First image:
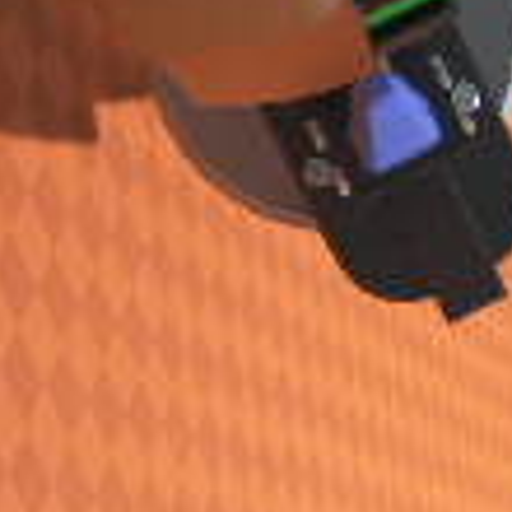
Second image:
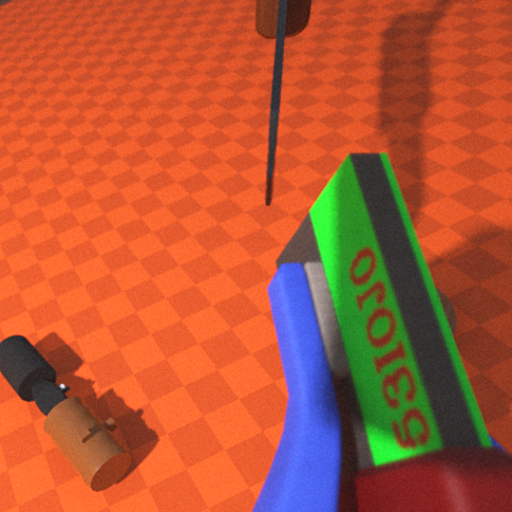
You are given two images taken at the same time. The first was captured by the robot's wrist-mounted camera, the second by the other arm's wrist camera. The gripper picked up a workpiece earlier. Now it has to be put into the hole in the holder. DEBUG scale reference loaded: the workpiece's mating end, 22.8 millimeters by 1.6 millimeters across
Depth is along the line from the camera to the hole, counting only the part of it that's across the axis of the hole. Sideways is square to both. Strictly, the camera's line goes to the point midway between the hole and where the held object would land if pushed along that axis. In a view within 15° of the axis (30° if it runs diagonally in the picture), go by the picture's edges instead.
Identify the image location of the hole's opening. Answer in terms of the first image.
(365, 41)
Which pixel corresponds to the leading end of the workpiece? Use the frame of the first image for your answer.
(294, 94)
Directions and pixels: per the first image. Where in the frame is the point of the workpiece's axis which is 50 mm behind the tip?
(238, 7)
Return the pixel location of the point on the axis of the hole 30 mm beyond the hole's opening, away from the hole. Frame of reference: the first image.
(374, 42)
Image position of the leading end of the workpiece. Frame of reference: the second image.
(268, 192)
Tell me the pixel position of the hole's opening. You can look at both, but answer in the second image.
(322, 216)
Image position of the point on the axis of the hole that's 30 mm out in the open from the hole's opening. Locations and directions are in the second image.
(283, 74)
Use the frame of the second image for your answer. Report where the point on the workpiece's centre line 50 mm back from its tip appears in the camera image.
(282, 19)
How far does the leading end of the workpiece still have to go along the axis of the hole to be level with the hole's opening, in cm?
1.37 cm
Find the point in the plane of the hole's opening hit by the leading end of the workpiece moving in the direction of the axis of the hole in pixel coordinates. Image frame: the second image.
(283, 256)
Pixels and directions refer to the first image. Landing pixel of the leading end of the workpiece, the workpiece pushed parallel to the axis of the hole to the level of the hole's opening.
(294, 91)
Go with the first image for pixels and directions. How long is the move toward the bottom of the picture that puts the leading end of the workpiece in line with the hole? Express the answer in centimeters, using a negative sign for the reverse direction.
-0.66
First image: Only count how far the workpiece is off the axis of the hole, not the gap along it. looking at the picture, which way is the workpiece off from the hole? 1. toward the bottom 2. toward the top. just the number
1
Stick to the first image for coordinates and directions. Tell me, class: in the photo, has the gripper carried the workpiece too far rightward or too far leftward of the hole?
It has carried it too far leftward.
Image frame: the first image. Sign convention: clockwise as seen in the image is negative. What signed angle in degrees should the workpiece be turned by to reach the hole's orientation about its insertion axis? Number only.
16
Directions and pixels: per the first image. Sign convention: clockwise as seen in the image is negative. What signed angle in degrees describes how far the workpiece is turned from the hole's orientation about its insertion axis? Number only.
-16
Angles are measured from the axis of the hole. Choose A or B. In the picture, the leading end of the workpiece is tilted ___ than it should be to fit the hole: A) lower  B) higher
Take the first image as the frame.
A
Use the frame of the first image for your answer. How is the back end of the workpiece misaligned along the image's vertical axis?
Tilted up
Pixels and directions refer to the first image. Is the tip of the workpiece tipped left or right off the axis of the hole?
Right
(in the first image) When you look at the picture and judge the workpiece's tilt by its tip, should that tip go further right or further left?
The tip should go further left.
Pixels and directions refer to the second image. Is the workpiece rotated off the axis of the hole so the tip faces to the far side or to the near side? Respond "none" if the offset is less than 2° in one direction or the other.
Near side
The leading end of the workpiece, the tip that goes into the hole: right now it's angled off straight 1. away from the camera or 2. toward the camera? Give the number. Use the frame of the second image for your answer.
2
